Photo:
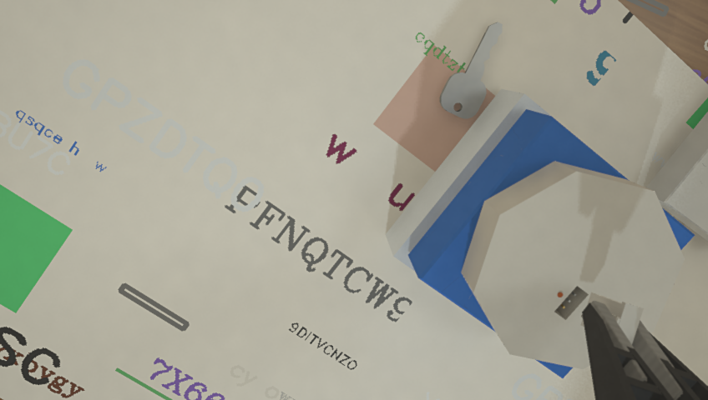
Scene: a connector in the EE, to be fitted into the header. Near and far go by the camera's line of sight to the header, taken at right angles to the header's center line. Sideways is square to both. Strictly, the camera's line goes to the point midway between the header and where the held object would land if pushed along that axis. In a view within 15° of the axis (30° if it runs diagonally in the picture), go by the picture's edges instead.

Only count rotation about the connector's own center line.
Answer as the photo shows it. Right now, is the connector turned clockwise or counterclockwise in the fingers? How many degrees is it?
counterclockwise, 3°

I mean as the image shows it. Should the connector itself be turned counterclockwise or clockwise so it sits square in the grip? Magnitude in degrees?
clockwise, 3°
